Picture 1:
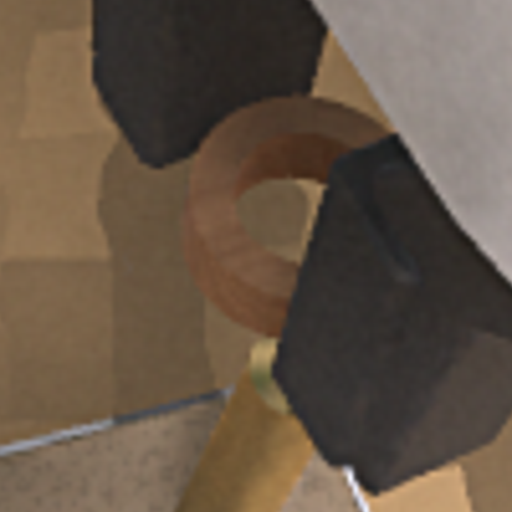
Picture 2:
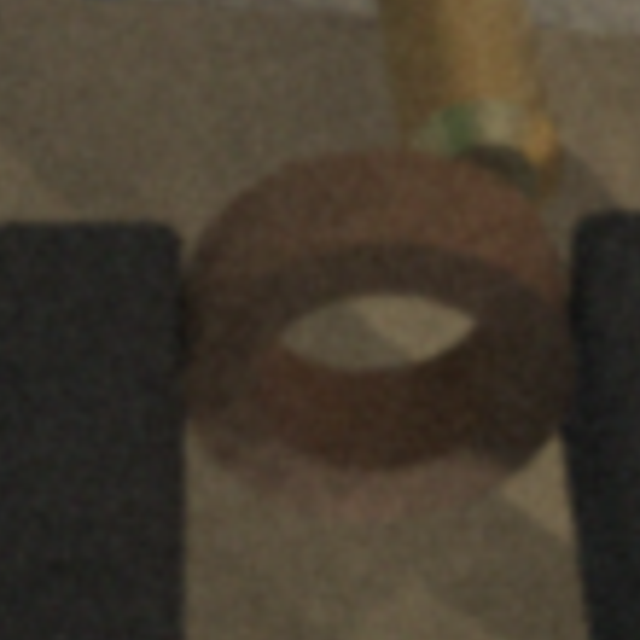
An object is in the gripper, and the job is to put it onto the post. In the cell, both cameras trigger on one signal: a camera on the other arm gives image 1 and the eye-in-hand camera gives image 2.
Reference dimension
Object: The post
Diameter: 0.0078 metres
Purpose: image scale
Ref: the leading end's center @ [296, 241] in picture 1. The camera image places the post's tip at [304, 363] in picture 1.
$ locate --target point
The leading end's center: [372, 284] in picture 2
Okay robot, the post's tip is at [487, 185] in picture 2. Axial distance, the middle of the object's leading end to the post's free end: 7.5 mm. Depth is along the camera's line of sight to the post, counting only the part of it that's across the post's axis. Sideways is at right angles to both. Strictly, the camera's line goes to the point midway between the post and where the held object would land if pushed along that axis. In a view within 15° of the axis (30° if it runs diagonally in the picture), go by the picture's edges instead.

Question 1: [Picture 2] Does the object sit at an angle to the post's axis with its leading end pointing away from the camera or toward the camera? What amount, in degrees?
6.2° toward
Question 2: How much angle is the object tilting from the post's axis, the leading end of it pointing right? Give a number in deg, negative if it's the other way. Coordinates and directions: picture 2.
2.5
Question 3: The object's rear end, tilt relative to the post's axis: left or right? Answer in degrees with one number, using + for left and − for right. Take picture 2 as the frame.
2.5
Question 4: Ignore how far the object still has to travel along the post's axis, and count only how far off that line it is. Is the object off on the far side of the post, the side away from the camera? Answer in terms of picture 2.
No
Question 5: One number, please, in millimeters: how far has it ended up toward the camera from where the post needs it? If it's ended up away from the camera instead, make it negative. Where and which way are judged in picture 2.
+1 mm
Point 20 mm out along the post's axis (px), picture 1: [382, 216]
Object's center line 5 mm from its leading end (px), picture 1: [306, 204]
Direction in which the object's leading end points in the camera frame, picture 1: [-0.13, 0.38, 0.92]
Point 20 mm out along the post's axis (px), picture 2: [547, 488]
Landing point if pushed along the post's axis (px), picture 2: [359, 181]
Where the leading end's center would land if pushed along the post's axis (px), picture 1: [270, 294]
